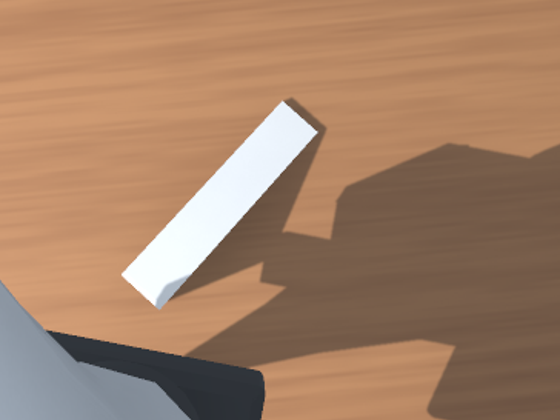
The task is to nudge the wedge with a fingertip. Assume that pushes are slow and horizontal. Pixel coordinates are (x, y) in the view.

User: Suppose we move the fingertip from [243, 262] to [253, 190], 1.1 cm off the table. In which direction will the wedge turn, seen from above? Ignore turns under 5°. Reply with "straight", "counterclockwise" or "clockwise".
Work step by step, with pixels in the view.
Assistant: In the view, it goes mostly up.
The center of mass is at [203, 224].
The push's line passes right of the center of mass.
Pushing up, right of the center of mass, turns it counterclockwise.
Answer: counterclockwise
